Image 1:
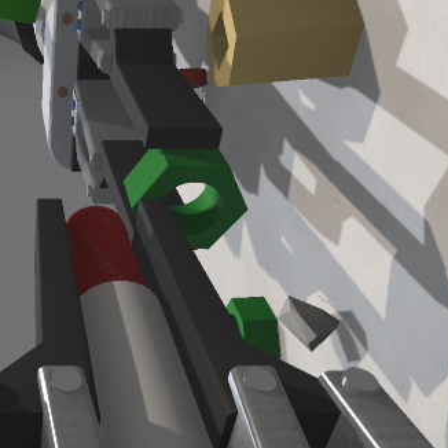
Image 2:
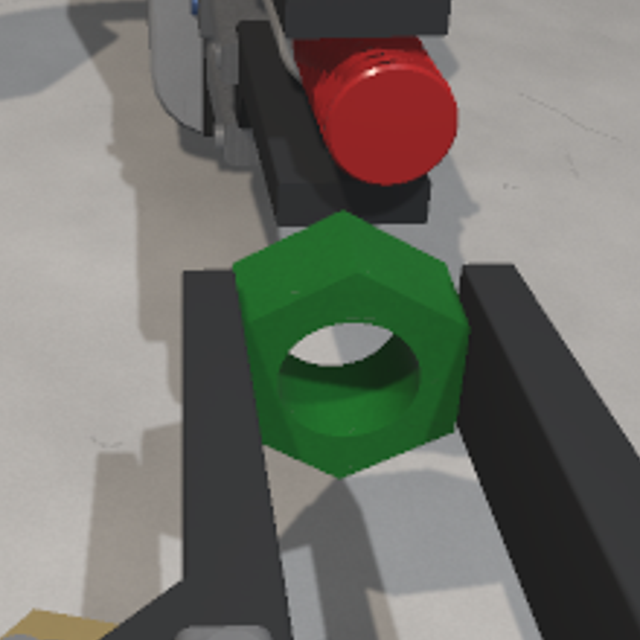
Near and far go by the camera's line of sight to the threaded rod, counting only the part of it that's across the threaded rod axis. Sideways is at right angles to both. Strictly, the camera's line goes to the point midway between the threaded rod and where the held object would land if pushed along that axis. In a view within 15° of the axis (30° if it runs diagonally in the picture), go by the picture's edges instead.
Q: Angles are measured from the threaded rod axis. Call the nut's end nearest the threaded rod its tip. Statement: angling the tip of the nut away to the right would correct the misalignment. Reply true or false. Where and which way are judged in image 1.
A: true

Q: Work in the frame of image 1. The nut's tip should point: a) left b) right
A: b

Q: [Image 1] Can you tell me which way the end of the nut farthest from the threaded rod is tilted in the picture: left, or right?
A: Right

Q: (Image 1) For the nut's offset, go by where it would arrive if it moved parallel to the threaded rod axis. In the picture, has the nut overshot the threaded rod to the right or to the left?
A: It has overshot to the right.
